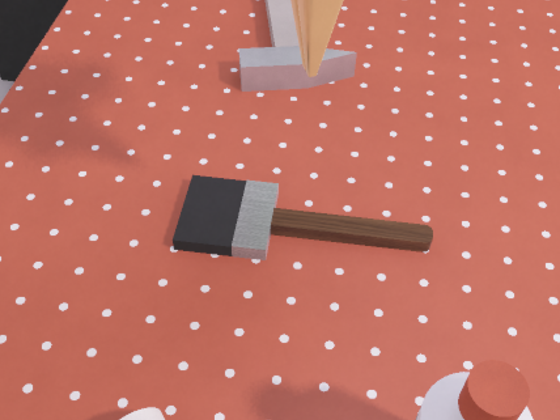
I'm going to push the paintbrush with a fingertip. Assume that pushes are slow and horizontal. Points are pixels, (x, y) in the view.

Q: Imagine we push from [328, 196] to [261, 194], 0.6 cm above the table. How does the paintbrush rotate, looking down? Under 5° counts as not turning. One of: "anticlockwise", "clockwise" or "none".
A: anticlockwise

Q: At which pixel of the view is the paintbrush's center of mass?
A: [270, 220]

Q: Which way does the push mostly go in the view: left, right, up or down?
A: left
